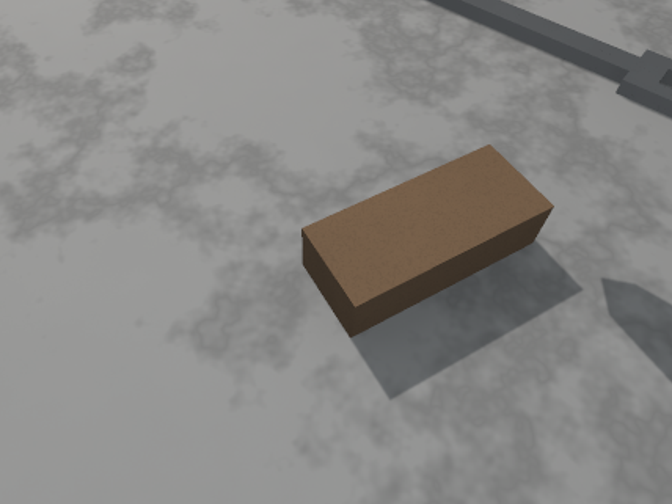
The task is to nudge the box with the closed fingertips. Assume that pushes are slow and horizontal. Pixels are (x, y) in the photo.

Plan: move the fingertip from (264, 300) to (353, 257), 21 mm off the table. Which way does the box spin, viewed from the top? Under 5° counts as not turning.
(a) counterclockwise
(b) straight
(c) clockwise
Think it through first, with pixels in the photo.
In the photo, it goes mostly right.
The center of mass is at (423, 236). Projected to the push's height, it's at (427, 224).
The push's line passes through the center of mass.
Pushing right, through the center of mass, slides it with almost no turn.
Answer: b
